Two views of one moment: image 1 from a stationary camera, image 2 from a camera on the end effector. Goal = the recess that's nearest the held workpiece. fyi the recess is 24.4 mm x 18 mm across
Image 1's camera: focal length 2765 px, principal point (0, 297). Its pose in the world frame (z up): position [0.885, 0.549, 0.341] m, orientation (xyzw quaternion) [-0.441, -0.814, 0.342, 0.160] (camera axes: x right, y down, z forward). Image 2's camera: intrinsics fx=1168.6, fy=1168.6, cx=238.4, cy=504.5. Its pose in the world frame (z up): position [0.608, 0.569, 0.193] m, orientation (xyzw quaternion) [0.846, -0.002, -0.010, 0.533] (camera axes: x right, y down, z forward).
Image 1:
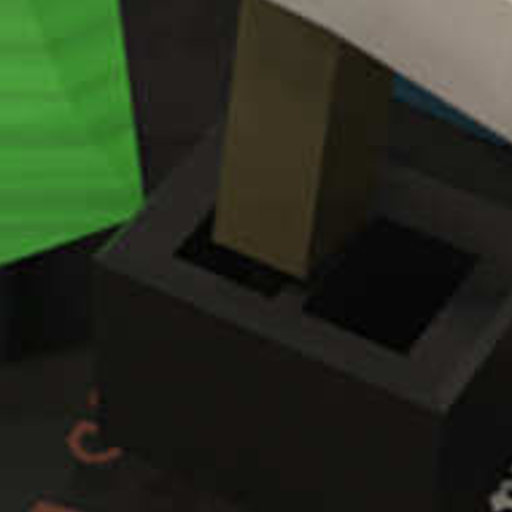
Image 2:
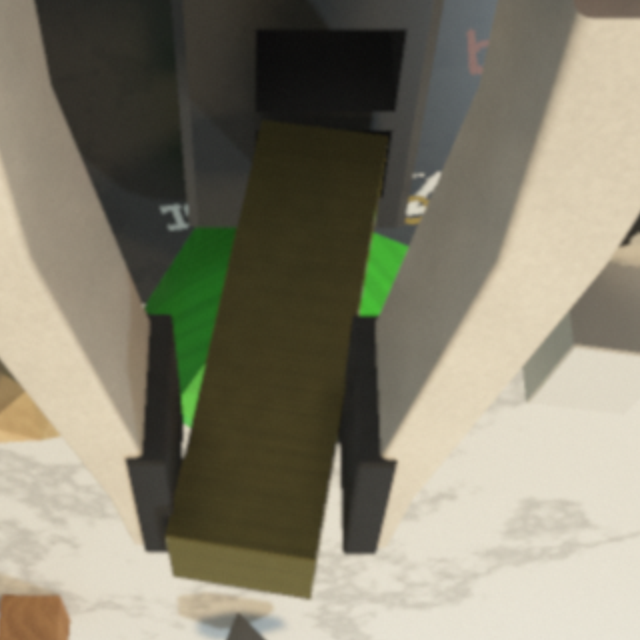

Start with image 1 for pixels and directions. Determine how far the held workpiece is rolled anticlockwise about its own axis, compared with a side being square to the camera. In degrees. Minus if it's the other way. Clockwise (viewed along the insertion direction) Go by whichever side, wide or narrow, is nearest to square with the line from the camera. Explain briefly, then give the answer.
Across its tip, its midline runs from (249, 207) to (338, 245)
Square to the camera, that would run from (242, 219) to (345, 233)
So it's rolled about 24° clockwise
Final answer: -24

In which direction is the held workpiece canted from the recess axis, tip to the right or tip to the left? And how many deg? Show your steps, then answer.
Tip at (293, 226)
30 mm back along its center line: (317, 59)
If it were straight, that would be at (300, 76)
The difference has a component of 16.4 px to the right
At about 6.98 px/mm, that's 16.4 / 6.98 = 2.3 mm
Its tail end leans asin(2.3 / 30) = 4° that way, so its tip points to the left
Final answer: left, 4°

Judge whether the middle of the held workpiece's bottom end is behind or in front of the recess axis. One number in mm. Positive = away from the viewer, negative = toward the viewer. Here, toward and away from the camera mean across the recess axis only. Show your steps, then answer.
Image 1: tip at (293, 226), recess at (262, 229)
Image 2: tip at (322, 158), recess at (321, 165)
Let g be the gap along the axis, d the offset away from image 1's camera, and s the offset to the right in image 1
s ≈ 4.7 mm
In image 1 it looks 0.6 mm out along the axis: 0.72 g + 0.7 d - 0.01 s = 0.6
In image 2 it looks 0.3 mm across the axis (right is positive): -0.91 d - 0.42 s = 0.3
Solving: g = 3.3 mm, d = -2.5 mm
Final answer: -2.5

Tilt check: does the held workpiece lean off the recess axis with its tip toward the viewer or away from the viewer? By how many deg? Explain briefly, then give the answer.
If it were straight, the held workpiece would be seen about 46° from end-on
It's seen about 54° from end-on
Its tail end leans 54 - 46 = 8° away from the viewer, so its tip points toward the viewer
Final answer: toward, 8°

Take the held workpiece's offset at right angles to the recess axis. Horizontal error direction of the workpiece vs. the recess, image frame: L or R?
R

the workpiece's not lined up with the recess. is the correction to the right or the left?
to the left

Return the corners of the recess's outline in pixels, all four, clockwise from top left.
(252, 162), (353, 203), (273, 300), (170, 255)

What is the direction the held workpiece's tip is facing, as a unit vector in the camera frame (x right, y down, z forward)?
[-0.05, 0.79, 0.61]

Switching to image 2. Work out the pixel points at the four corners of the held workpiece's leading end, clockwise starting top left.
(262, 119), (388, 135), (379, 196), (261, 180)

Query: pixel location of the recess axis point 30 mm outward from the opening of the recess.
(323, 300)

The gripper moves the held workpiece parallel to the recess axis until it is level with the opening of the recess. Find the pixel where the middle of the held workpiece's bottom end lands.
(322, 144)

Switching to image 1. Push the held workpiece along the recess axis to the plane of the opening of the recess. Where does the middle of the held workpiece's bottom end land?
(293, 241)
